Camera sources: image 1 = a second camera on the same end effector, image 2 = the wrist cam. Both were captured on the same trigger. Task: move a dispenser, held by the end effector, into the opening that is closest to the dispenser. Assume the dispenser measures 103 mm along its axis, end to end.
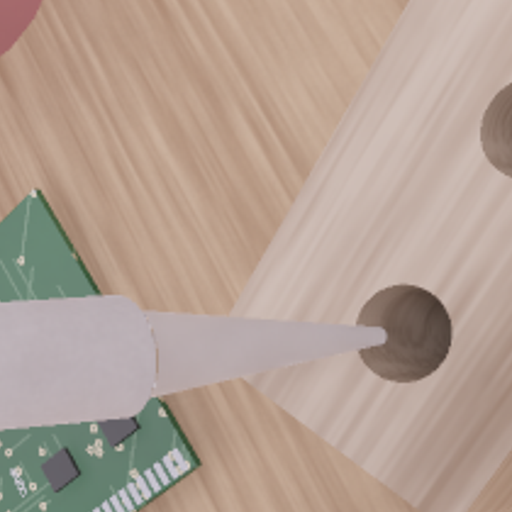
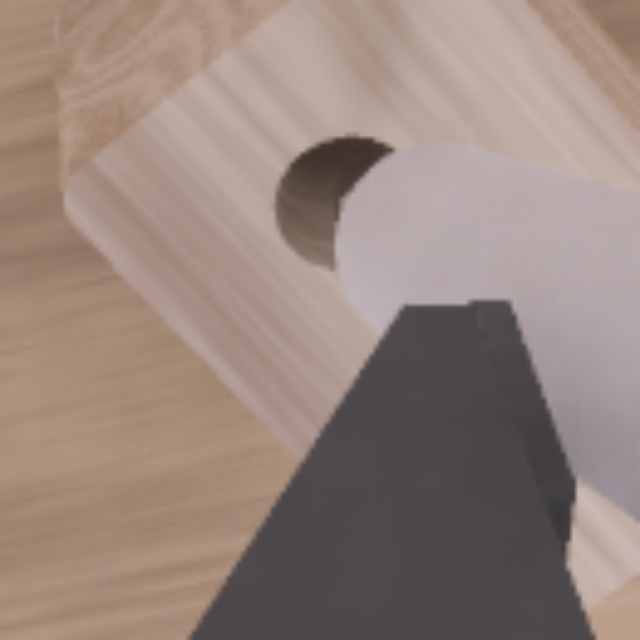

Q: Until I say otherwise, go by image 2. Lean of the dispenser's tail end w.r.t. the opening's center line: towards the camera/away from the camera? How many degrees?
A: 19° towards

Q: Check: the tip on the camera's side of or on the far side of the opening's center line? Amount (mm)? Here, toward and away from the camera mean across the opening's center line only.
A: 1 mm to the camera's side

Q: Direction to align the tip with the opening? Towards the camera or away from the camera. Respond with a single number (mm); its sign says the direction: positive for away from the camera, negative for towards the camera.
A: 1

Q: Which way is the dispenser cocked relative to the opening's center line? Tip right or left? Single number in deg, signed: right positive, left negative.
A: -7

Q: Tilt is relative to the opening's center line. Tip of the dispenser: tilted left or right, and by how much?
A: Left by 7°

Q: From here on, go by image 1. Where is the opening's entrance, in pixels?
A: (402, 333)

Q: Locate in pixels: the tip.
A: (379, 335)

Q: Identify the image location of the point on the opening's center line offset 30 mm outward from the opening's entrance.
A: (239, 334)

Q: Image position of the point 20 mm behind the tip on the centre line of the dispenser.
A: (220, 348)

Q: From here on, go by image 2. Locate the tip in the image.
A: (354, 204)

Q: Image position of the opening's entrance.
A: (348, 204)

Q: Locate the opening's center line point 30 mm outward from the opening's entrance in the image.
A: (403, 404)

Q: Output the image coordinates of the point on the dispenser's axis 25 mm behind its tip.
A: (418, 235)

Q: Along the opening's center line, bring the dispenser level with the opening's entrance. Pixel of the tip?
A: (350, 189)

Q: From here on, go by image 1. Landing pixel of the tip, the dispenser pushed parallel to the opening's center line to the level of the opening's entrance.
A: (391, 335)
